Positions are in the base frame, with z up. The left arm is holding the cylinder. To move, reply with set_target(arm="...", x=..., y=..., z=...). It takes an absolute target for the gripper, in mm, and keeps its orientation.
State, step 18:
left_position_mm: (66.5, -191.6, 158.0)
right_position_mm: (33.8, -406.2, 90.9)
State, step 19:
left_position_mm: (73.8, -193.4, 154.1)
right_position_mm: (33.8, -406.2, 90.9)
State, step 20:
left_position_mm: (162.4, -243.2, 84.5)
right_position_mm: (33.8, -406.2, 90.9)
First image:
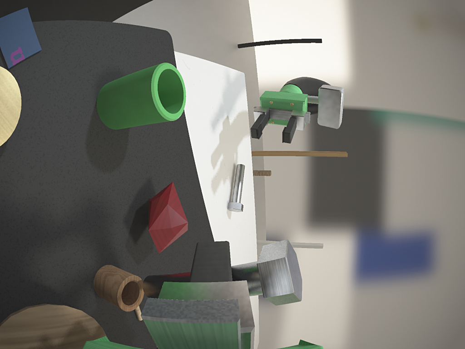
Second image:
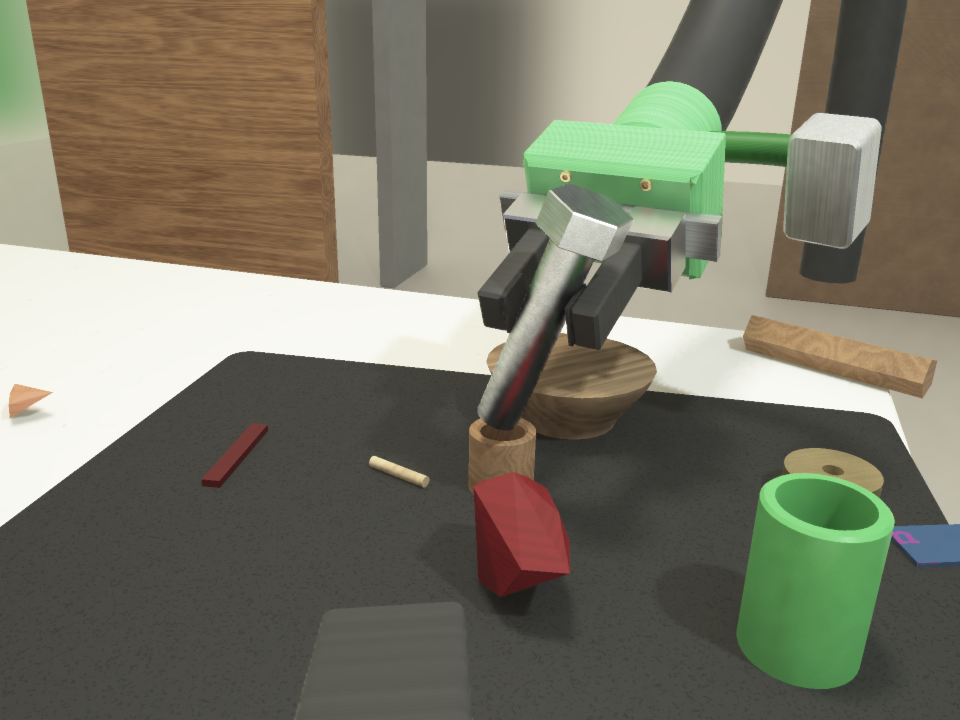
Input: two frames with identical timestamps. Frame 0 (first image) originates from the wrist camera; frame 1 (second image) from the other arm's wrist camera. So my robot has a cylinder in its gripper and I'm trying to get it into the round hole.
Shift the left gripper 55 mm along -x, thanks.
set_target(arm="left", x=107.4, y=-243.2, z=84.5)
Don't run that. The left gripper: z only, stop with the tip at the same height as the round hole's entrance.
set_target(arm="left", x=162.4, y=-243.2, z=73.0)
